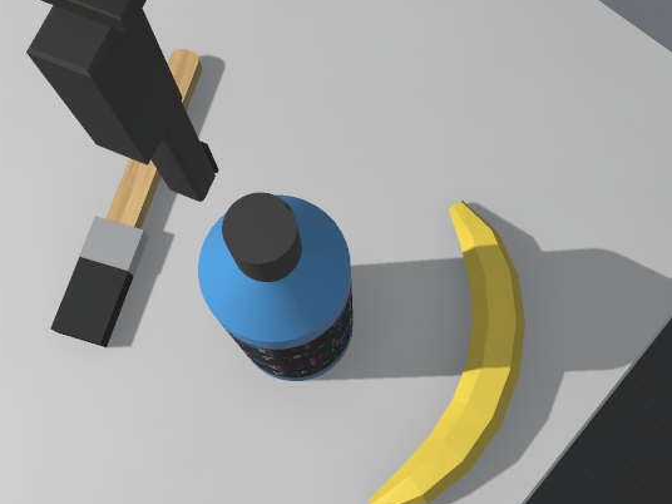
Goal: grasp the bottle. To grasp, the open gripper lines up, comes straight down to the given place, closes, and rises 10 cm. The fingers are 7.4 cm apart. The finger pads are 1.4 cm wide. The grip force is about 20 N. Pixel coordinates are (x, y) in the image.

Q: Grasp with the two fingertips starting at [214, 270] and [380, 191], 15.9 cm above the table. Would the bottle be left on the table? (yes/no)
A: no
